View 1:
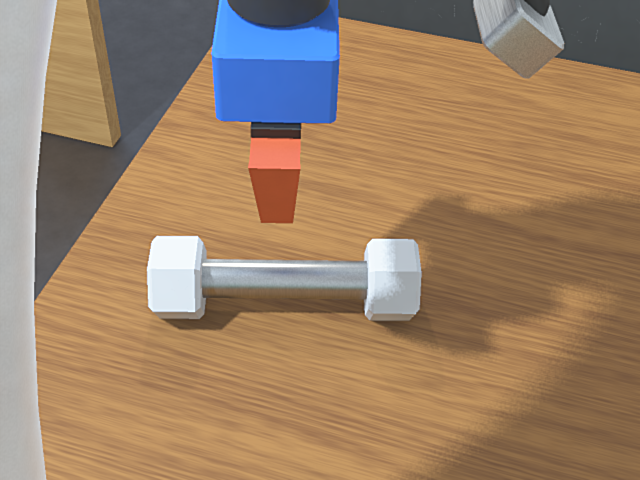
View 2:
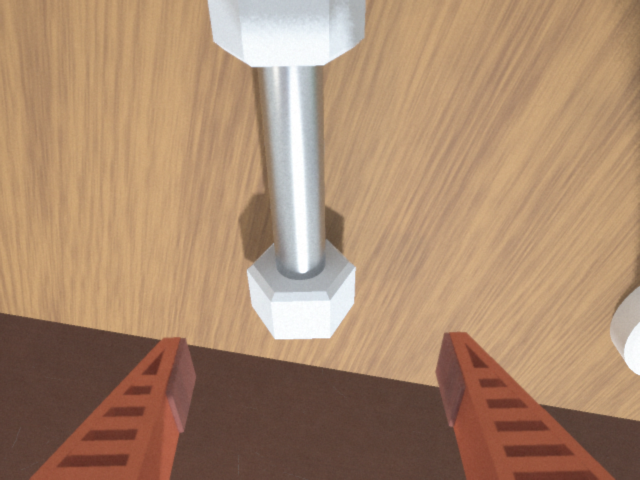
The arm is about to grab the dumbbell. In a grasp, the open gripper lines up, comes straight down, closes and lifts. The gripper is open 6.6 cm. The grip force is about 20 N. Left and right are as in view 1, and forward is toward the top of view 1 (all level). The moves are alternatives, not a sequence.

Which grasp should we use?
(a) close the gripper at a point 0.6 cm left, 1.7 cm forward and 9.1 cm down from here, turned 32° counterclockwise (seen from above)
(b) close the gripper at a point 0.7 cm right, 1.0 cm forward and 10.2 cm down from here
(b)

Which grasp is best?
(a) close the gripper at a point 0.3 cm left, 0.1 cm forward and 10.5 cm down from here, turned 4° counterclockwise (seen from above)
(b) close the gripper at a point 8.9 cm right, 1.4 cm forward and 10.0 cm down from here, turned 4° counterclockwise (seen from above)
(a)

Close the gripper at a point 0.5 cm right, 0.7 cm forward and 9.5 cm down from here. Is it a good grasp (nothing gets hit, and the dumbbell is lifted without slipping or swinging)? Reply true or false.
true

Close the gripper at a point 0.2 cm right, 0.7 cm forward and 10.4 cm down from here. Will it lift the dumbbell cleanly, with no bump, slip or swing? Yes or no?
Yes

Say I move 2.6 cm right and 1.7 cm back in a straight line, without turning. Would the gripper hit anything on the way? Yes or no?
No

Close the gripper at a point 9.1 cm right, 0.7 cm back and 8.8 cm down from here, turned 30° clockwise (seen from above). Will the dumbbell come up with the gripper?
No.
